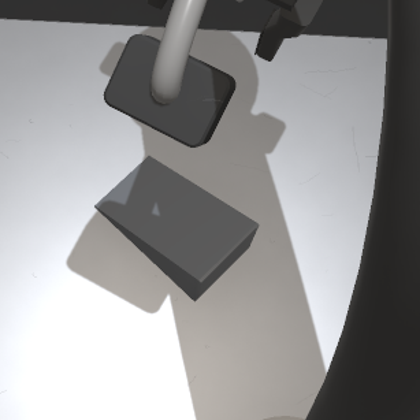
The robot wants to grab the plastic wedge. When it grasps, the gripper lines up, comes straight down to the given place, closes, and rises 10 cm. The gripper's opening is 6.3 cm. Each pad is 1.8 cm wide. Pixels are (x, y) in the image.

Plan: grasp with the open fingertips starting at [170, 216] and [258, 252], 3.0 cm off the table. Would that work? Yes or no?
No
